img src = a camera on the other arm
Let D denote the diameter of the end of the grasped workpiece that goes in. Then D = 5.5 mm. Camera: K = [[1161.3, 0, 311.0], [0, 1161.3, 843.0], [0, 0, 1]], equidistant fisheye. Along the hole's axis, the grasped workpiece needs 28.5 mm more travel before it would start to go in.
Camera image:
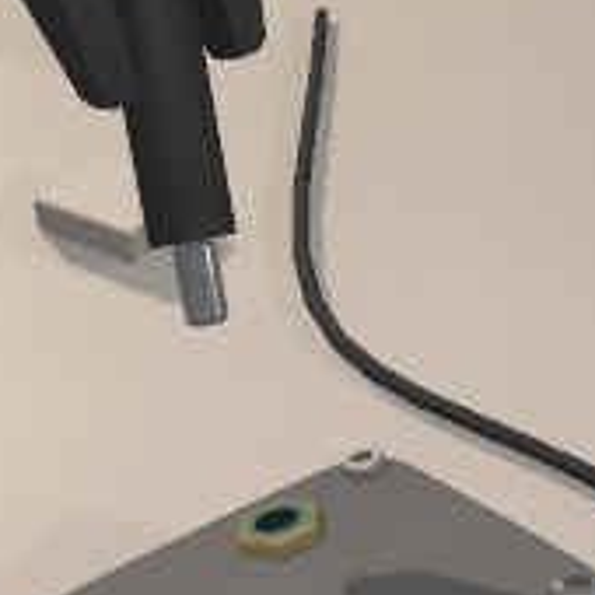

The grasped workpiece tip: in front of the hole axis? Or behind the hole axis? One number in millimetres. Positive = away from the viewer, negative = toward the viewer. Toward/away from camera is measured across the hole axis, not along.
3

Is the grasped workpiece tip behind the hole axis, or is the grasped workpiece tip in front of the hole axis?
Behind

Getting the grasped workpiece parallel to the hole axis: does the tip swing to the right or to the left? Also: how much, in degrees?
6.0 degrees right

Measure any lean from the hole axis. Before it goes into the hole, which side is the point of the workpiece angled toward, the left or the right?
It's angled toward the left.

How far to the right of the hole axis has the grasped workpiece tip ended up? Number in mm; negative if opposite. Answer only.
-1

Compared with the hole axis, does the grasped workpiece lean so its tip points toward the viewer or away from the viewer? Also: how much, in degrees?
14.0 degrees toward
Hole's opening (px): (276, 519)
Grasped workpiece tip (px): (208, 324)
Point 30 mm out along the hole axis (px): (217, 317)
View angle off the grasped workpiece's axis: 86.5 degrees
